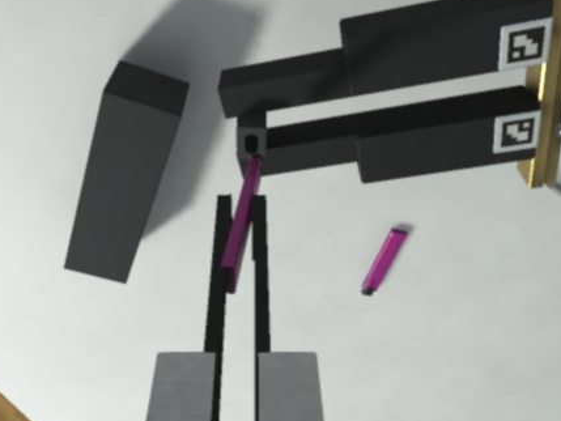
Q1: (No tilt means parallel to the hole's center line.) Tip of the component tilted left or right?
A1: Right
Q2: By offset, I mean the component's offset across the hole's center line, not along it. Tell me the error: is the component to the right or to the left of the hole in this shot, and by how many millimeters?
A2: To the right, 2 millimeters
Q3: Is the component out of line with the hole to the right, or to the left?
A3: right
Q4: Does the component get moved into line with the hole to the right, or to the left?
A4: left
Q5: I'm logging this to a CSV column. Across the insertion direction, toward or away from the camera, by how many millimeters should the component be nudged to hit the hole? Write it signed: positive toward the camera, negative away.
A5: 2
